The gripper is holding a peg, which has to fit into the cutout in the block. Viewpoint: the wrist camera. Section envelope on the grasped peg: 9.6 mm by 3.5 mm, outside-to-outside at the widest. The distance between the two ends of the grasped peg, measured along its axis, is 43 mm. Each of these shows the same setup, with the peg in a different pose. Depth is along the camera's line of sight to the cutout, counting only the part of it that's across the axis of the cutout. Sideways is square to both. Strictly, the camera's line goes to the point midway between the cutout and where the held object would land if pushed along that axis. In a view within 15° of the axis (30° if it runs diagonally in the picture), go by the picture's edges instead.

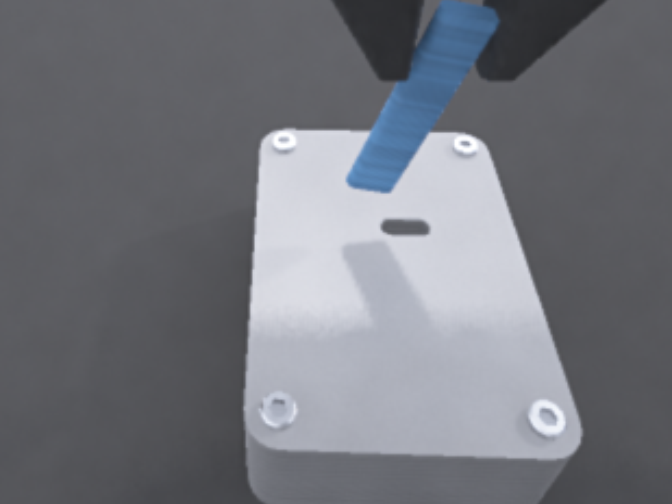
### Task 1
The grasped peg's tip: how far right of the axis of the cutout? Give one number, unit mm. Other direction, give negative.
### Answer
-8.3
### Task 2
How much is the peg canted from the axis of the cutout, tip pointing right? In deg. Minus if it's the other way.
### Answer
-15
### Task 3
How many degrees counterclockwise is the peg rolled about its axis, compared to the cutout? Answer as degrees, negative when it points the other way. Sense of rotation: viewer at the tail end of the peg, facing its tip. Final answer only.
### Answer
2

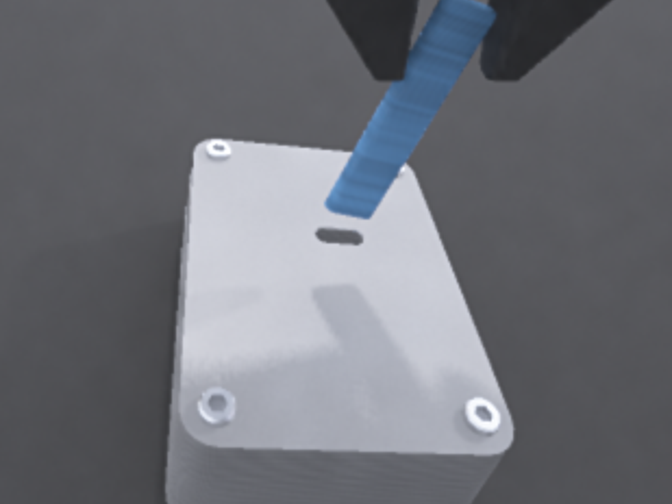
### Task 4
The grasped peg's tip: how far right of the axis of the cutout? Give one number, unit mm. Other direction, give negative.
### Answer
0.0
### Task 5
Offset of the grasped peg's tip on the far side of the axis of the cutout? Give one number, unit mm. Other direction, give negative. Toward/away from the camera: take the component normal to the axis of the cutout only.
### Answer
-8.1
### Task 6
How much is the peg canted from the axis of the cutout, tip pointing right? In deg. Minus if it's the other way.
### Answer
-11
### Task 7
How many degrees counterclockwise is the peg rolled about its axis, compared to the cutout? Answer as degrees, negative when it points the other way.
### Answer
4

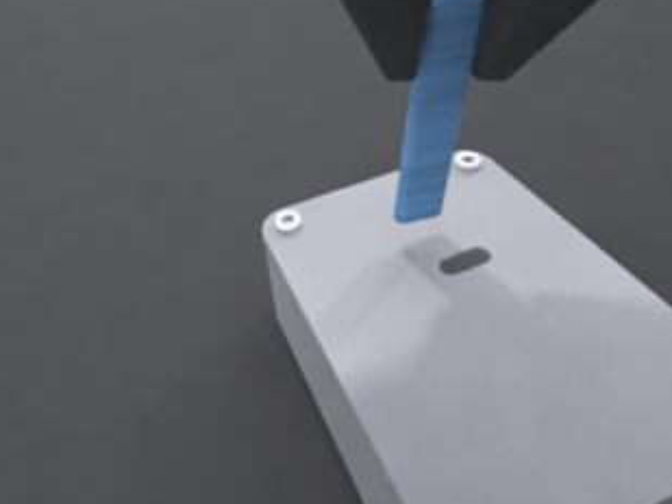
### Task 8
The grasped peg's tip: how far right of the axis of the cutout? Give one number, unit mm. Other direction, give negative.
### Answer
-8.5
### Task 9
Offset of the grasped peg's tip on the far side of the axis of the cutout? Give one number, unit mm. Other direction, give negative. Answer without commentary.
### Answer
5.3
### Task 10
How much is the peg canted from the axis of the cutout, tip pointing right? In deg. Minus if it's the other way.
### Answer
-8
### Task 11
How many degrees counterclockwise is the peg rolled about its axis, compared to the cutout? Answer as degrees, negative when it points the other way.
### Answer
-2

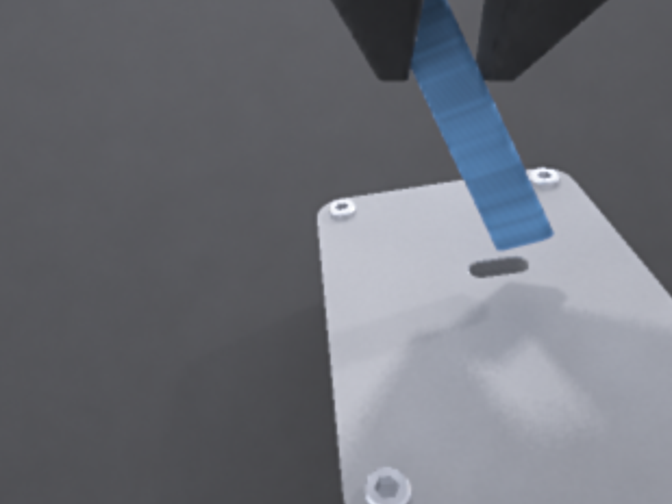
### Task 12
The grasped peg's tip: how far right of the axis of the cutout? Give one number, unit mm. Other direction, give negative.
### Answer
4.3
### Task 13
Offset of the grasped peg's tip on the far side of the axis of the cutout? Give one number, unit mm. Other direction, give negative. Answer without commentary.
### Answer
-2.4
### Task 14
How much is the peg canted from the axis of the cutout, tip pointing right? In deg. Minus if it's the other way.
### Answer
20
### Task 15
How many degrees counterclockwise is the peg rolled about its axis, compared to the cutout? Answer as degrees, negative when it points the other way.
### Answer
-17

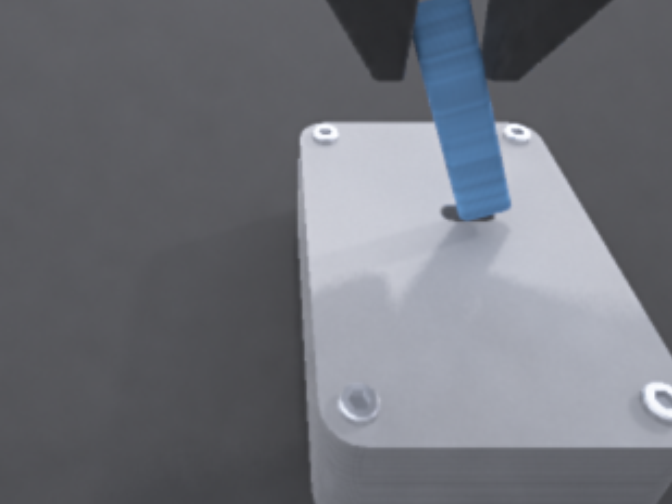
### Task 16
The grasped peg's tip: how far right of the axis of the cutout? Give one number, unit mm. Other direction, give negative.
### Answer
2.7
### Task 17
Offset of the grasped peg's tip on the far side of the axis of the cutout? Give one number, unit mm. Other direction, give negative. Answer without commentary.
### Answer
-1.0
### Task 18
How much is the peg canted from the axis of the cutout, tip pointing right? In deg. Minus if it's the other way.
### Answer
18
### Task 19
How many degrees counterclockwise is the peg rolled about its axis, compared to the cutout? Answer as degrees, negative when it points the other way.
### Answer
0

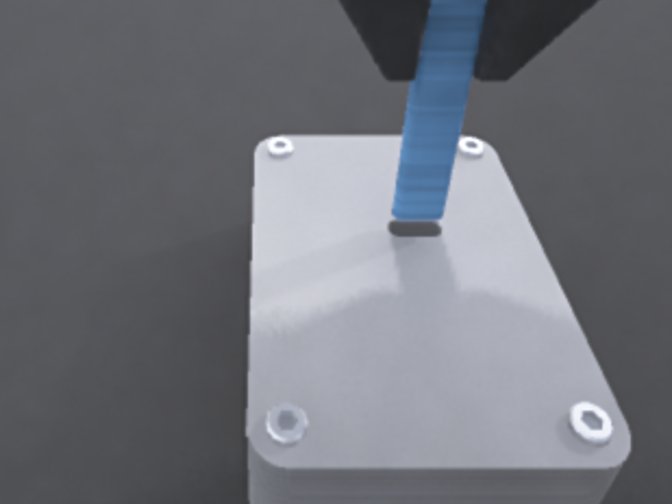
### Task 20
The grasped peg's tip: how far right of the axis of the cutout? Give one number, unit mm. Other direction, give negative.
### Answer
0.0
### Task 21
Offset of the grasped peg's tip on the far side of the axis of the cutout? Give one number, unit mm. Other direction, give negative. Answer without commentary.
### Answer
0.0
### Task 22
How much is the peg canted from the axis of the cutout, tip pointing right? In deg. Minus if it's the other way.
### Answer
0
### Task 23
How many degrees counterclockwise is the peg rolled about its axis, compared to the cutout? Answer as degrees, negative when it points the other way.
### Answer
0

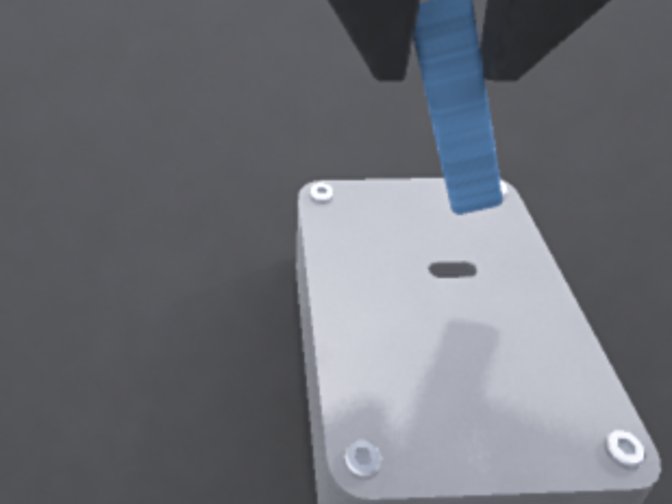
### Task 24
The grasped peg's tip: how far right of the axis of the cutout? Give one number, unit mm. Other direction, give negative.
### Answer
1.5
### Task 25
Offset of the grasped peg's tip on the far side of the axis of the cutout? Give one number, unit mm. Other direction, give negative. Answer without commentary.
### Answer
-3.2
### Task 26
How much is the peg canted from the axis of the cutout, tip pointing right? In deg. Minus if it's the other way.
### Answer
16
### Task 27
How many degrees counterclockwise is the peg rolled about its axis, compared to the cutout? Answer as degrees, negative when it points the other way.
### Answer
-2

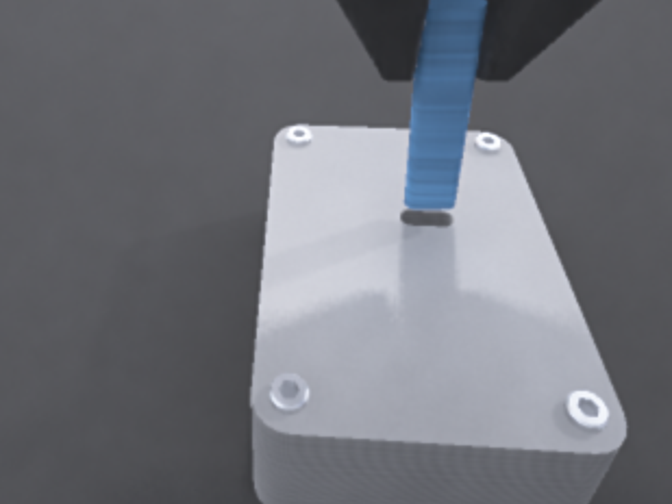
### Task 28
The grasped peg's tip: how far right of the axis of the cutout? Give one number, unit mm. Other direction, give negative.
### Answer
0.0
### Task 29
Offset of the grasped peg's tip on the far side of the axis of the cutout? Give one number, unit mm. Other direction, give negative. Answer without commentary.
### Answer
-0.1
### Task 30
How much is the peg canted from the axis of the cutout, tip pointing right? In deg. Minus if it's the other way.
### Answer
2
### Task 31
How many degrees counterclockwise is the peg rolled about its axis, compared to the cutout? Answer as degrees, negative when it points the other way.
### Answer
-2
